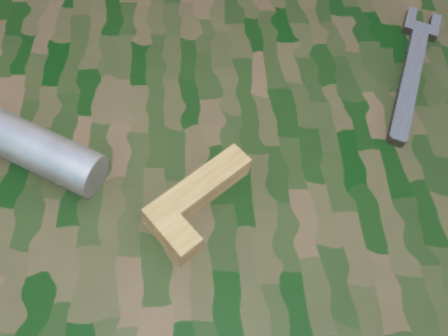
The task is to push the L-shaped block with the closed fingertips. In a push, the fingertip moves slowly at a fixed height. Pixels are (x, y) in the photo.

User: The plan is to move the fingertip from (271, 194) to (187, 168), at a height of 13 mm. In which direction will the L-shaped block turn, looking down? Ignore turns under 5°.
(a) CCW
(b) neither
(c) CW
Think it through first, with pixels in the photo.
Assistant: In the photo, it goes mostly left.
The center of mass is at (194, 200).
The push's line passes above the center of mass.
Pushing left, above the center of mass, turns it counterclockwise.
Answer: a
